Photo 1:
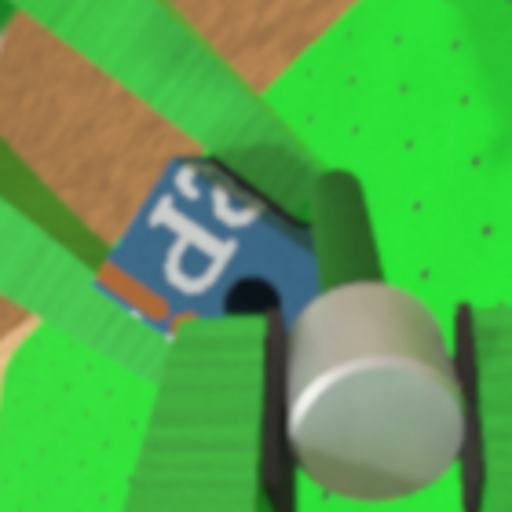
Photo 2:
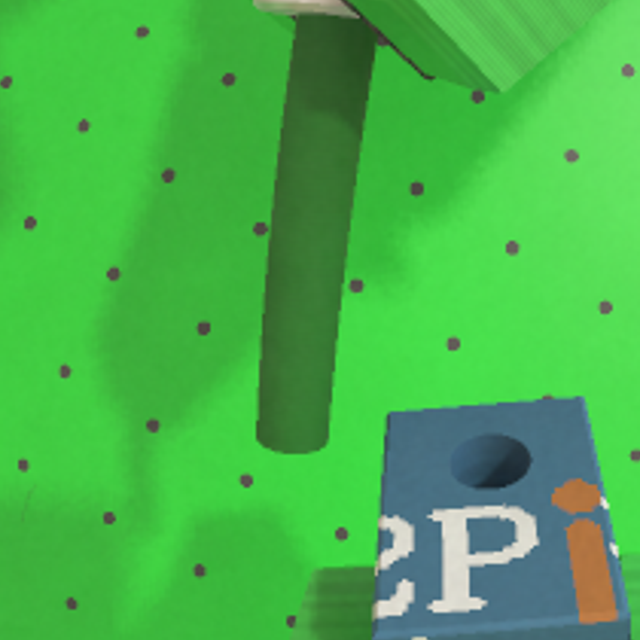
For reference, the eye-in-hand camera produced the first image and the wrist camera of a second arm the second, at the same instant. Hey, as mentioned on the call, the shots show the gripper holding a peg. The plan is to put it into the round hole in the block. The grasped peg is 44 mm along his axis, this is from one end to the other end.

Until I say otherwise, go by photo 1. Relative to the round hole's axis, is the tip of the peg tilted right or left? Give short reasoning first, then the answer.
Tip at (336, 194)
30 mm back along its center line: (361, 333)
If it were straight, that would be at (331, 210)
The difference has a component of 29.2 px right
At about 12.59 px/mm, that's 29.2 / 12.59 = 2.3 mm
Its tail end leans asin(2.3 / 30) = 4° that way, so its tip points left
So: left
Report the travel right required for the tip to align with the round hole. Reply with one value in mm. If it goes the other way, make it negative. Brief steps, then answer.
Tip at (336, 194), round hole at (252, 305)
Gap along the axis ≈ 3.5 mm
Pushed straight in, it lands at (337, 193)
Its miss has a component of 86.3 px right
Scale that way ≈ 8.9 px/mm
Offset = 86.3 / 8.9 = 9.7 mm
So: -9.7
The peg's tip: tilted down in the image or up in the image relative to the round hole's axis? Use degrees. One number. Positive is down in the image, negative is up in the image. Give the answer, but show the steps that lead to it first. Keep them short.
Tip at (336, 194)
30 mm back along its center line: (361, 333)
If it were straight, that would be at (331, 210)
The difference has a component of 126.1 px down in the image
At about 12.51 px/mm, that's 126.1 / 12.51 = 10.1 mm
Its tail end leans asin(10.1 / 30) = 20° that way, so its tip points up in the image
So: -20
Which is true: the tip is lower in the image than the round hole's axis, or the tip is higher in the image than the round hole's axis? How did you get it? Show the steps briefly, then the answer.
Tip at (336, 194), round hole at (252, 305)
Gap along the axis ≈ 3.5 mm
Pushed straight in, it lands at (337, 193)
Its miss has a component of 111.7 px up in the image
Scale that way ≈ 8.9 px/mm
Offset = 111.7 / 8.9 = 12.6 mm
So: higher
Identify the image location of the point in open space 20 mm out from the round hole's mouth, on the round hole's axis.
(231, 337)
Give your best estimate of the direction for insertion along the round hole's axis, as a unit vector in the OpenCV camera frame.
[-0.09, -0.07, 0.99]
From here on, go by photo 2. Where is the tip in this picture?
(292, 437)
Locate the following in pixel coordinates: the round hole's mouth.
(489, 461)
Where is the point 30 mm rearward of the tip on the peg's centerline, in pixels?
(333, 55)
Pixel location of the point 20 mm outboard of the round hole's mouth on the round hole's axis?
(470, 239)
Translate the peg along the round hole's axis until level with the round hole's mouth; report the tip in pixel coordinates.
(301, 469)
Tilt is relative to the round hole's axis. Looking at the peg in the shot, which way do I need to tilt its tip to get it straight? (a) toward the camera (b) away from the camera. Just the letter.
b
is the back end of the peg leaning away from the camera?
yes
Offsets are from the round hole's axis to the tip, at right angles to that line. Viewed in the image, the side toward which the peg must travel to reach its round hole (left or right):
Right
